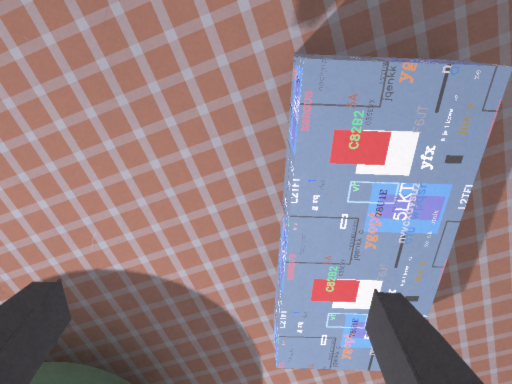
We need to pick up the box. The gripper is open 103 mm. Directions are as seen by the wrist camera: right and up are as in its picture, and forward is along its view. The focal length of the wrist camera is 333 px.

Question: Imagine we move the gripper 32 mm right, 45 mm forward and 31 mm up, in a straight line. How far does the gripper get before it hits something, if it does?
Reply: About 58 mm

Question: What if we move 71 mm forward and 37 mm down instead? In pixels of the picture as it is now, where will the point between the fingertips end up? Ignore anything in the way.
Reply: (233, 327)

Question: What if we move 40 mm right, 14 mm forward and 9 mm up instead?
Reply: (328, 267)

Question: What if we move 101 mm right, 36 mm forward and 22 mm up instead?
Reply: (453, 227)

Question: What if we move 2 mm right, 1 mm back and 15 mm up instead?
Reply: (223, 260)

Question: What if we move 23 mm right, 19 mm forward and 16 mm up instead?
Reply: (281, 246)
